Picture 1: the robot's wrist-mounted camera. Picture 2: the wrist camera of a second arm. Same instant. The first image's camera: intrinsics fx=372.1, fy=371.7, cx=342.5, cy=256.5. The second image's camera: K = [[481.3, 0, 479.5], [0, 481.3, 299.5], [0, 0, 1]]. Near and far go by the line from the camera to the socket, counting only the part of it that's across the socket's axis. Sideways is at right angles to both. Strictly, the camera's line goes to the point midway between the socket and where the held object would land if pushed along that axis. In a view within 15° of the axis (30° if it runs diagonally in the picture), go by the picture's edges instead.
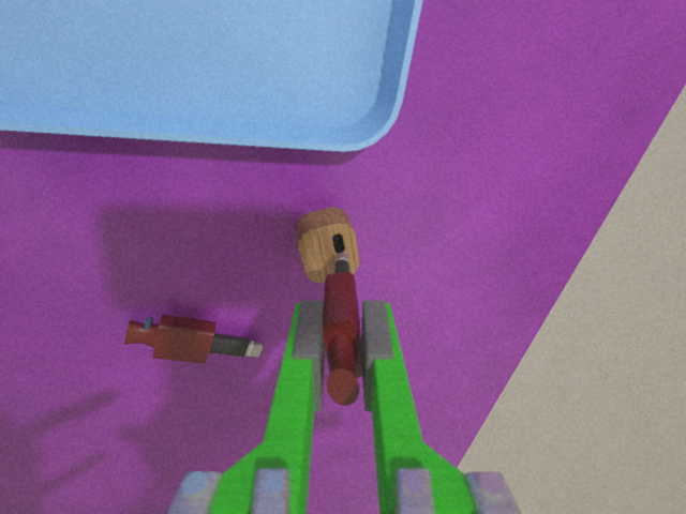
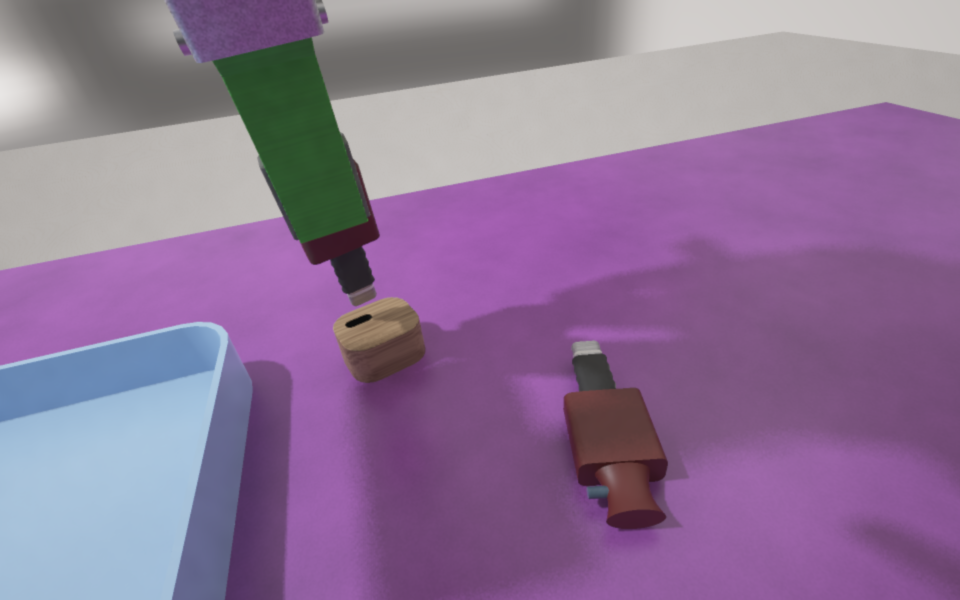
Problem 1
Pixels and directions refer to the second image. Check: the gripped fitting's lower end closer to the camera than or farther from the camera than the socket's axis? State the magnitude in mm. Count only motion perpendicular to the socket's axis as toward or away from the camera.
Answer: Farther, 0.7 mm
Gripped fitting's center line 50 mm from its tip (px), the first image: (343, 336)
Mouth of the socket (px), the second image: (358, 320)
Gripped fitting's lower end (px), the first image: (343, 262)

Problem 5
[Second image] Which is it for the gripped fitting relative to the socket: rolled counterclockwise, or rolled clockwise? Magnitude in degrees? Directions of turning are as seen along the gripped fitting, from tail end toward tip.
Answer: Clockwise, 3 deg
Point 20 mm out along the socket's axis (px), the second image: (346, 280)
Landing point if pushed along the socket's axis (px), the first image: (339, 251)
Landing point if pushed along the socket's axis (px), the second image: (369, 316)
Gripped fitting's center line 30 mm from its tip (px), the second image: (342, 241)

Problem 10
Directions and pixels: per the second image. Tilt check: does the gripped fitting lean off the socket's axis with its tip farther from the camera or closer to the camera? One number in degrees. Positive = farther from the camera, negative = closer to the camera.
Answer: +11

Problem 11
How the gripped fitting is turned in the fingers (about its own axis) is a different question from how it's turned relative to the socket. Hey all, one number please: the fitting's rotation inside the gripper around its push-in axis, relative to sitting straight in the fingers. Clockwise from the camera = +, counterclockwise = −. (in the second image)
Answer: -7°
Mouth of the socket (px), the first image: (338, 243)
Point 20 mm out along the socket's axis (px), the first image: (346, 268)

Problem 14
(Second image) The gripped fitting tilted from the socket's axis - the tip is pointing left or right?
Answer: Right
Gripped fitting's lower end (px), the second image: (364, 298)
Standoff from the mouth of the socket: 9.2 mm

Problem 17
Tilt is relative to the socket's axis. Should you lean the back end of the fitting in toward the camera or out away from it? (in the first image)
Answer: away
